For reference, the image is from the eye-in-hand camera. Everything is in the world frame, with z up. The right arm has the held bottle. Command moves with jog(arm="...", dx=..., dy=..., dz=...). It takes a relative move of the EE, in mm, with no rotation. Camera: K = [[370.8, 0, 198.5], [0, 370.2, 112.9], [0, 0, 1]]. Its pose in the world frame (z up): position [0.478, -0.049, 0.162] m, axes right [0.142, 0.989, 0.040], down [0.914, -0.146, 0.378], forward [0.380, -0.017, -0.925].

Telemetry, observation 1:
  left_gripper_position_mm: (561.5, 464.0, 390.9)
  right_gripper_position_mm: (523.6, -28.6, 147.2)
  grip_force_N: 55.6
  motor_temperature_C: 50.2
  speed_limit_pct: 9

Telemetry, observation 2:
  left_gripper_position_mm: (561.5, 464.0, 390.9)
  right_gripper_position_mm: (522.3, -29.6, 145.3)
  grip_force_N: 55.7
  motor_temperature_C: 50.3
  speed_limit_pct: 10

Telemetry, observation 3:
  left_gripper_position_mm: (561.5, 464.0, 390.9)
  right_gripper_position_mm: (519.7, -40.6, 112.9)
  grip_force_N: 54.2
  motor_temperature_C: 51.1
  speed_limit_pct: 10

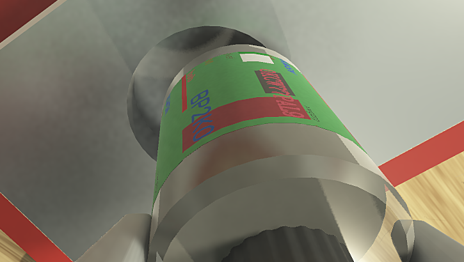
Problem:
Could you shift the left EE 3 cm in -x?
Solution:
jog(arm="left", dx=-30.0, dy=0.0, dz=0.0)
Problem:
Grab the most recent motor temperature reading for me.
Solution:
51.1 C
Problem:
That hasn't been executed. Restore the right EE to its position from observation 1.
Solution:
jog(arm="right", dx=3.9, dy=12.0, dz=34.3)
